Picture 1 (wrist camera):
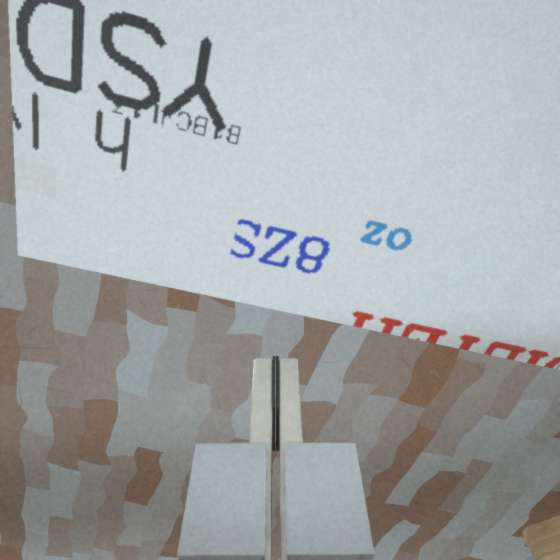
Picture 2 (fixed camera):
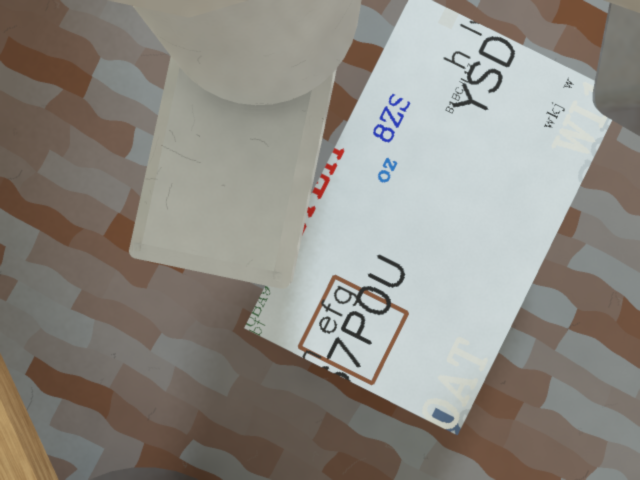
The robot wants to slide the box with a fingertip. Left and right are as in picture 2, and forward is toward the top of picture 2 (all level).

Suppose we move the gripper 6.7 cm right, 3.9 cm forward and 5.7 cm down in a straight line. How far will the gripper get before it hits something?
About 3.5 cm
